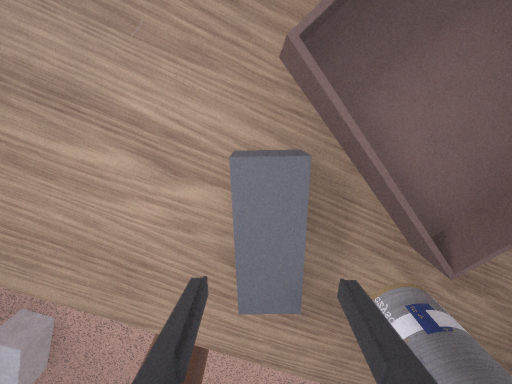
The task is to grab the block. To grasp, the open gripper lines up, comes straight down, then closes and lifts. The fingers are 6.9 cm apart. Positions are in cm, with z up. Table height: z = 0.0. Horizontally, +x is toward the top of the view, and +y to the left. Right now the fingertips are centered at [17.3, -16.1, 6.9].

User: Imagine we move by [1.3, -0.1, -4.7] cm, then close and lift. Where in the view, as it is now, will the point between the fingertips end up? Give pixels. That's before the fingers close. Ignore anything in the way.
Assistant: [269, 222]

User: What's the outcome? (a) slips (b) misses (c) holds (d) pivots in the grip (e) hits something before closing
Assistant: c

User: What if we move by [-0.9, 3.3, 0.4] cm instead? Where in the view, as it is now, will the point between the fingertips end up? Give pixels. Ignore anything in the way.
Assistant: [211, 305]

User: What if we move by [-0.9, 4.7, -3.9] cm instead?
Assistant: [204, 254]

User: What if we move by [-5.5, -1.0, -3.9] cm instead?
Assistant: [280, 303]

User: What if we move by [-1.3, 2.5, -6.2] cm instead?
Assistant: [237, 242]

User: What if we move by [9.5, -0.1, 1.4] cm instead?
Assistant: [286, 81]

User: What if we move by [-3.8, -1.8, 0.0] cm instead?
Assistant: [301, 338]

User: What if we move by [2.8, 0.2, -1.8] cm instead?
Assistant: [268, 222]
